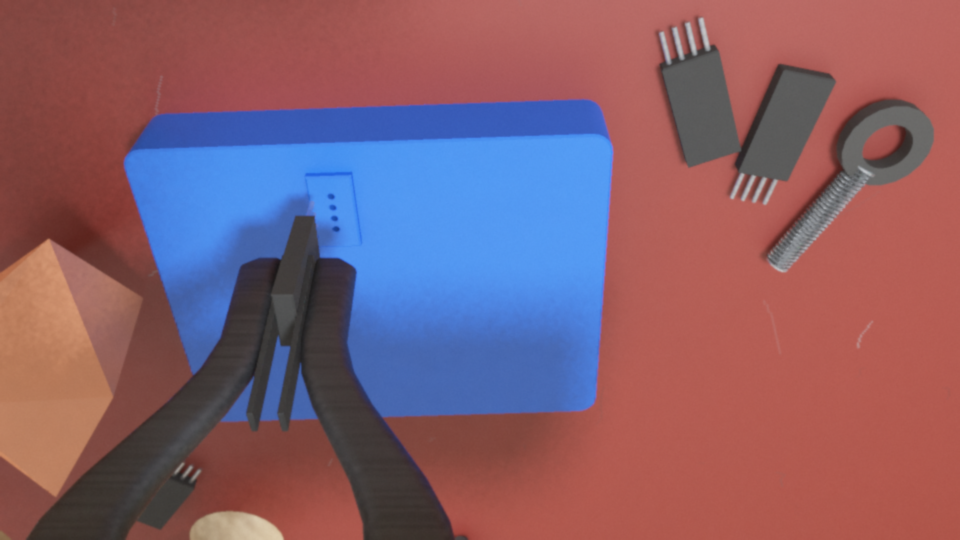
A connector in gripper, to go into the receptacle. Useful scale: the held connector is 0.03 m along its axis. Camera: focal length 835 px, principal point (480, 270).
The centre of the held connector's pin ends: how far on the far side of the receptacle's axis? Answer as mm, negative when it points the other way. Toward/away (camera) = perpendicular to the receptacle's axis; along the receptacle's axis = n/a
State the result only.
0

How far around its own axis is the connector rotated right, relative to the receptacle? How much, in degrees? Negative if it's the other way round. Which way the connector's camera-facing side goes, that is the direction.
2

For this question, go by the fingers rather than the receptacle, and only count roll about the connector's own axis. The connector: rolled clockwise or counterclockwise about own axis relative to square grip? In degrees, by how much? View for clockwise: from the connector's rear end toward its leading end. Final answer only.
0°

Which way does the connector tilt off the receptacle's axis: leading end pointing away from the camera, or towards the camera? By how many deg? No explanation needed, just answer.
0°

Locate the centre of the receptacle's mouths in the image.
(333, 213)

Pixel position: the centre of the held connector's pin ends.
(314, 219)

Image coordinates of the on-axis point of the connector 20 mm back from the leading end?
(297, 283)

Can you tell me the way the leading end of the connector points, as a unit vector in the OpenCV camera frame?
[-0.01, -0.60, 0.80]

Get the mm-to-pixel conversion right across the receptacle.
5.2

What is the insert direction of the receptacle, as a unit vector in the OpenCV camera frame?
[-0.01, -0.60, 0.80]

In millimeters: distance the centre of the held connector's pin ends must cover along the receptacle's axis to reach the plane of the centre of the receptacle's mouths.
4 mm

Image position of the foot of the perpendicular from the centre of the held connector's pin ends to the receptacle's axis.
(330, 226)

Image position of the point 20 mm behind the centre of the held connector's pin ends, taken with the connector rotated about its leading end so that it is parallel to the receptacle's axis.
(297, 283)

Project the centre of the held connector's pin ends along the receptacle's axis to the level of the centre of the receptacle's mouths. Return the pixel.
(317, 207)
